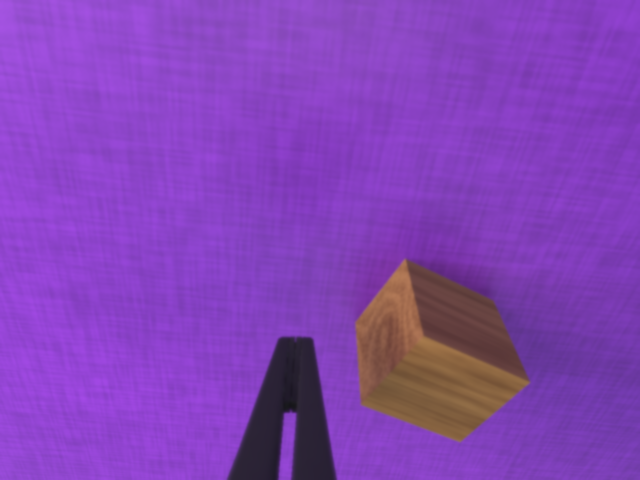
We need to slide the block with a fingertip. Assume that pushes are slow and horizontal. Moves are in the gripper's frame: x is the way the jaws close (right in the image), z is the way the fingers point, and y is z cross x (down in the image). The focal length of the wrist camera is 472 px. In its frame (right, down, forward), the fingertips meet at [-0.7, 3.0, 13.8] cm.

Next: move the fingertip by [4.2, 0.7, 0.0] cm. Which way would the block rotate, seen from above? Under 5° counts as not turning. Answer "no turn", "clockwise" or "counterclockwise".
clockwise

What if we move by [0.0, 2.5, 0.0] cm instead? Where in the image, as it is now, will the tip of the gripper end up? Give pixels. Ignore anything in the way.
[297, 398]
